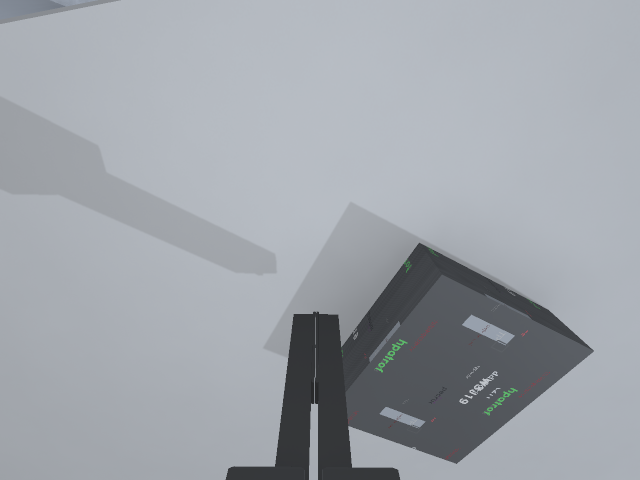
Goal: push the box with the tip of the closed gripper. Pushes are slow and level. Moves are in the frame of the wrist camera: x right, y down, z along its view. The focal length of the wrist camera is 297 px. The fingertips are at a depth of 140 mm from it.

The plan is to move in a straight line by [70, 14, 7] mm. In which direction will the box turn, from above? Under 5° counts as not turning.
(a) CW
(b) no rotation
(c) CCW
a

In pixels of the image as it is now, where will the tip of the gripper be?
[457, 346]

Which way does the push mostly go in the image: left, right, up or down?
right

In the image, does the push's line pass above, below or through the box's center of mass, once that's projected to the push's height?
Above it

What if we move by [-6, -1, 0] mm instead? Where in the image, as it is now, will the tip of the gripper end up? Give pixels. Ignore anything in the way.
[302, 319]
